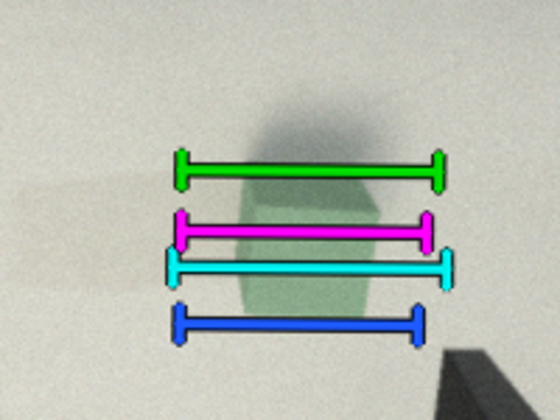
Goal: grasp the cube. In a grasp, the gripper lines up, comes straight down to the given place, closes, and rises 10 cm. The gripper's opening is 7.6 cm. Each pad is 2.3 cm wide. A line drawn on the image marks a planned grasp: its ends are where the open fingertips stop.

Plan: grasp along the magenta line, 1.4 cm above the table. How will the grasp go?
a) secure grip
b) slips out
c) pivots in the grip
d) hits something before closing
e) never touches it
a
